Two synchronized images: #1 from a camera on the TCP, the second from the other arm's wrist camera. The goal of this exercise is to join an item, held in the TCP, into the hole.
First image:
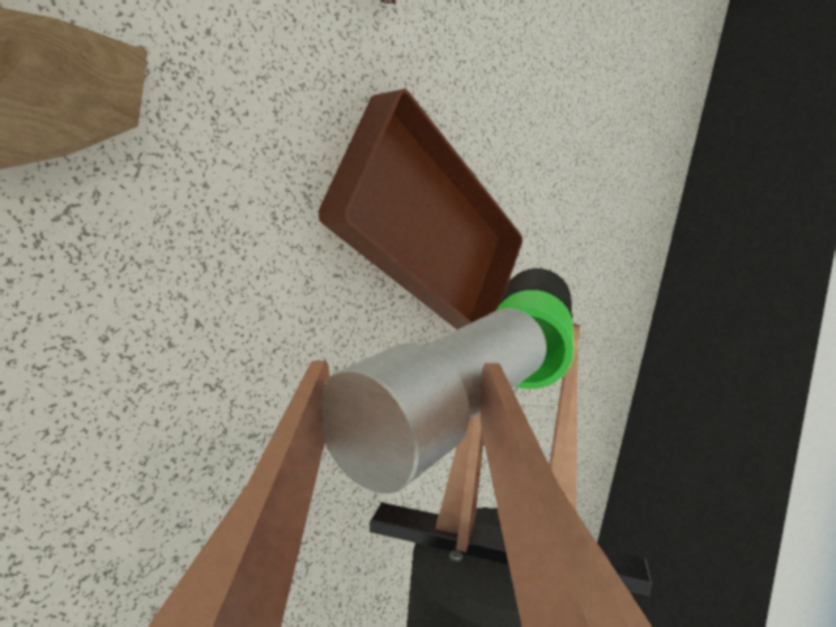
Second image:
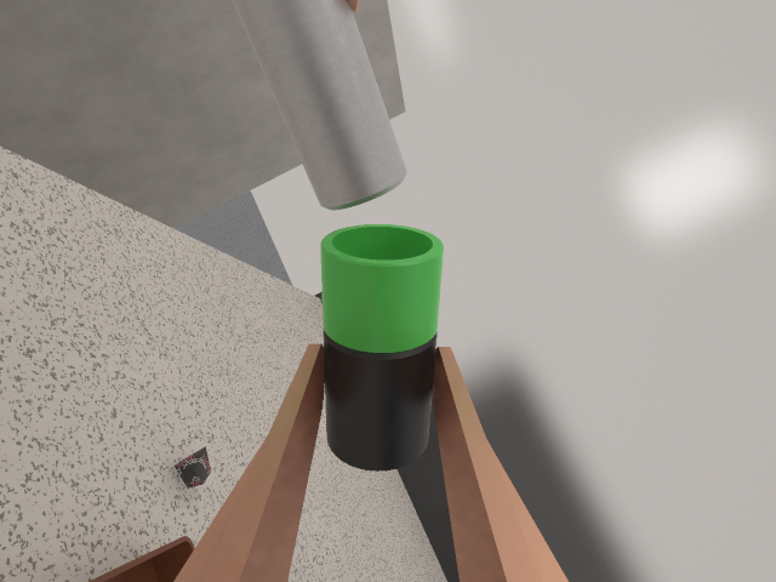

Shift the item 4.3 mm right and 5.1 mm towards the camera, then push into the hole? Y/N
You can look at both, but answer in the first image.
No. That move goes the wrong way. Swing the item's back end 22 degrees right, pivoting on its tip. Shift the item 4.3 mm right and 5.1 mm away from the camera. Then guide it straight in.
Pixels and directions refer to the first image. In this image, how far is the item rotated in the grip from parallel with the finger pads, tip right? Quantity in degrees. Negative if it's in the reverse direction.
+37
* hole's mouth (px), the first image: (528, 350)
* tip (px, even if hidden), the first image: (514, 341)
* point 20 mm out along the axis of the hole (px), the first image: (523, 377)
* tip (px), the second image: (365, 192)
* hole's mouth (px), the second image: (382, 241)
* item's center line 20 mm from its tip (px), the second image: (328, 98)
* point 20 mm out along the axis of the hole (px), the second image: (384, 144)
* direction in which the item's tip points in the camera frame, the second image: [0.34, 0.85, 0.40]
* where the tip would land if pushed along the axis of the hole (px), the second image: (365, 233)
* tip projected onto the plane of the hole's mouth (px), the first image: (516, 331)
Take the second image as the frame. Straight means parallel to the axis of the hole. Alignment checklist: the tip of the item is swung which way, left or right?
right
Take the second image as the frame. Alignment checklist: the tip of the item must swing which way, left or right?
left
